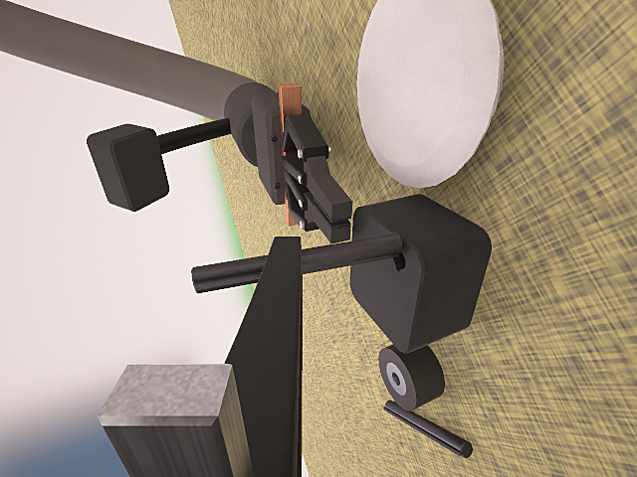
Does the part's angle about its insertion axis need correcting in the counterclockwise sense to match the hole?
No.
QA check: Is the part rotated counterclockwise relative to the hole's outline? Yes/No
Yes
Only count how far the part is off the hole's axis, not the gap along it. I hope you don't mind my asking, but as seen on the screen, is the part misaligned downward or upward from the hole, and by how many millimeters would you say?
Upward, 7 mm
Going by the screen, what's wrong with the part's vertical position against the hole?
It's high
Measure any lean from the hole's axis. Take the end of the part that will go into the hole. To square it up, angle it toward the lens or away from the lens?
Away from the lens
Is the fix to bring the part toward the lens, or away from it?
Away from the lens, 5 mm.
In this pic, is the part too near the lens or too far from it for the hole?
Too near
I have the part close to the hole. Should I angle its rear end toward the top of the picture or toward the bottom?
Bottom
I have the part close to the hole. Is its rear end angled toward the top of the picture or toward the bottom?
Top
